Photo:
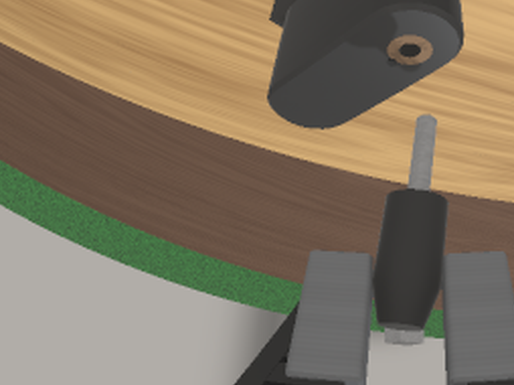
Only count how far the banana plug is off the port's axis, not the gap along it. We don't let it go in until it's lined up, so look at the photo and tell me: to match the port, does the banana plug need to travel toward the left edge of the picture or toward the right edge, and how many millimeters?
Toward the left edge, 3.1 mm

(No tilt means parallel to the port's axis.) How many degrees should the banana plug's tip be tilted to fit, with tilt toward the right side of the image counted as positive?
-6°

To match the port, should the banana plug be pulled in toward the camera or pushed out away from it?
Pulled in
